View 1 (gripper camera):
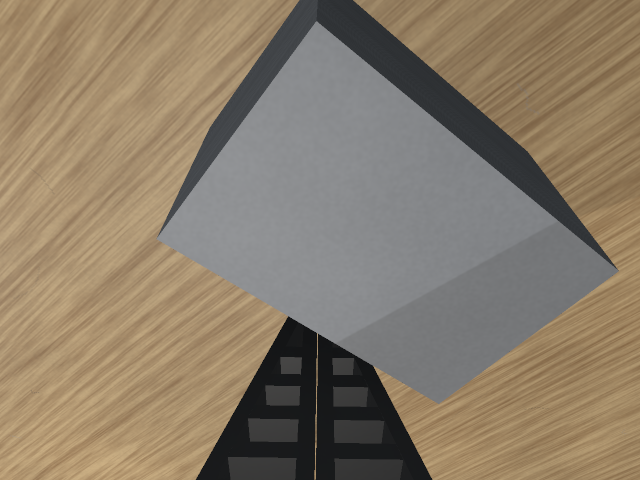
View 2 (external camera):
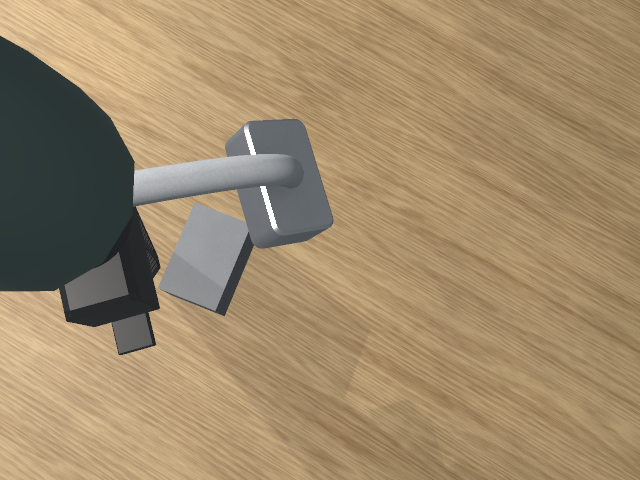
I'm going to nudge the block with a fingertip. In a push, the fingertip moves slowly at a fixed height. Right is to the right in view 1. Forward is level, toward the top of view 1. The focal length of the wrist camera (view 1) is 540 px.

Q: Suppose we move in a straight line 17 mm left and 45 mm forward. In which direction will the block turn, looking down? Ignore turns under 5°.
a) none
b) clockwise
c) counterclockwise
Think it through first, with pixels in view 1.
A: The push goes from (317, 316) to (215, 113).
In view 1, it goes mostly up.
The center of mass is at (378, 186). Projected to the push's height, it's at (375, 164).
The push's line passes left of the center of mass.
Pushing up, left of the center of mass, turns it clockwise.
Answer: b

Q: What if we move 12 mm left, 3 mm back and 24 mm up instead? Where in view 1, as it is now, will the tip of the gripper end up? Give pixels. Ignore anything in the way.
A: (247, 416)

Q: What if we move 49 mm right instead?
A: (545, 318)

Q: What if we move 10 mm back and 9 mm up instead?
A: (317, 382)
